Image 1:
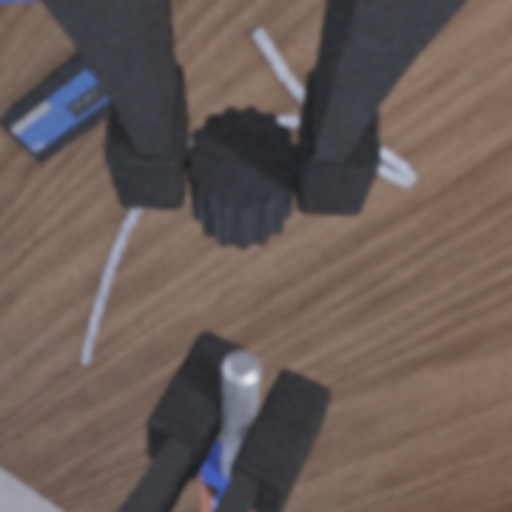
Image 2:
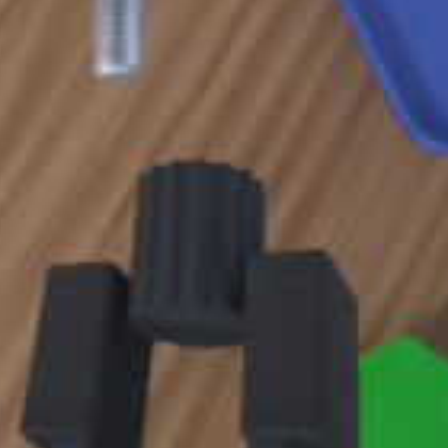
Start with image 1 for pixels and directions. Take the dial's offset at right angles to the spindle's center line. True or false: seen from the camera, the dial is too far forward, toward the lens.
False

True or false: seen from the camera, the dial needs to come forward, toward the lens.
True

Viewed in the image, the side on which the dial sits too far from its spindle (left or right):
Left

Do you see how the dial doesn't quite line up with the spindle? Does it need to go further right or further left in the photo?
It needs to go further right.

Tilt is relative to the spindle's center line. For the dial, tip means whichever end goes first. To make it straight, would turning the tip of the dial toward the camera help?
Yes

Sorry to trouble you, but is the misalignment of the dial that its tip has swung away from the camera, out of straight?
Yes
